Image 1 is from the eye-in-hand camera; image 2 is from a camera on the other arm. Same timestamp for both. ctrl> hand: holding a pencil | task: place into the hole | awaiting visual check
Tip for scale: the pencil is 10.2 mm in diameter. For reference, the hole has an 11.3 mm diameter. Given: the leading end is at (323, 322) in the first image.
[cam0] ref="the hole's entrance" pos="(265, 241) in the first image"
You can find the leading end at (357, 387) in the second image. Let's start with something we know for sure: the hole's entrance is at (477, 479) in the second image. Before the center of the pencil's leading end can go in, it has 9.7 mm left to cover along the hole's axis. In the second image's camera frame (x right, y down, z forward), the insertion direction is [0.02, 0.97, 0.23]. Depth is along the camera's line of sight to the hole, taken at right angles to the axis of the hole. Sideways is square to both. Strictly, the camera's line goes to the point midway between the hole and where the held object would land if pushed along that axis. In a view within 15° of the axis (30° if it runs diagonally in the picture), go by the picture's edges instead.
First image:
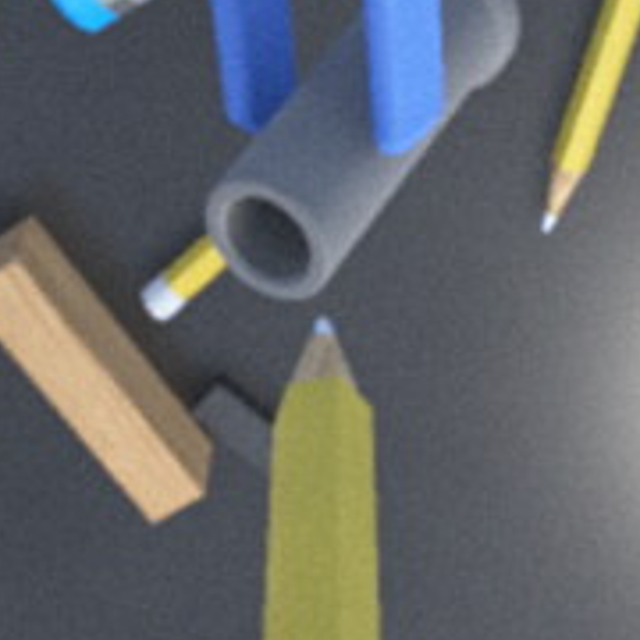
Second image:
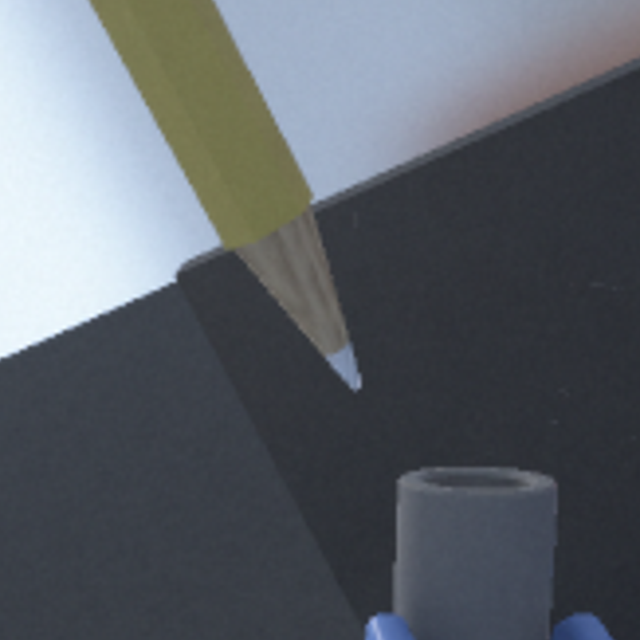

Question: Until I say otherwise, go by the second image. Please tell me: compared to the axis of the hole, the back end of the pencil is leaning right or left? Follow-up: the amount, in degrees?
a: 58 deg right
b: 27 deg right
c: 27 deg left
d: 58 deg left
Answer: c
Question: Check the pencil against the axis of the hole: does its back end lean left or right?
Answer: Left
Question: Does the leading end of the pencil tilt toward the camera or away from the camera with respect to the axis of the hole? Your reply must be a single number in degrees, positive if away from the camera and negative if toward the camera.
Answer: 16
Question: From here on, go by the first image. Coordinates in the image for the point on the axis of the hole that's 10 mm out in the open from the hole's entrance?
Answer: (222, 295)
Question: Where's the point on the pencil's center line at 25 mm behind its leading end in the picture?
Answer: (322, 447)
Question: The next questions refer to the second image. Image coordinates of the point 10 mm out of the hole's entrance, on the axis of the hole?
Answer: (481, 383)
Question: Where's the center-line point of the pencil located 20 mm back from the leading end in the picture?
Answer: (267, 219)
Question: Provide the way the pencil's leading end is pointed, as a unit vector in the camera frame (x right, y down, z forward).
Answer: [0.51, 0.79, 0.34]
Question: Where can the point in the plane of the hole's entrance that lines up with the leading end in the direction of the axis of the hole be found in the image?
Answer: (355, 478)
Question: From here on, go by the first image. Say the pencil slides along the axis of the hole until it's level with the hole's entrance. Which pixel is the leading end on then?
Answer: (363, 268)
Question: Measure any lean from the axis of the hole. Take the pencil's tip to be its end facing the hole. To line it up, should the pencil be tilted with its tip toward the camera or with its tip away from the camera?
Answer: Tilt it 27° with its tip toward the camera.
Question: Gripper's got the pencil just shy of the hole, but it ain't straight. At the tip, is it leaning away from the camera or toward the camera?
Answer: Away
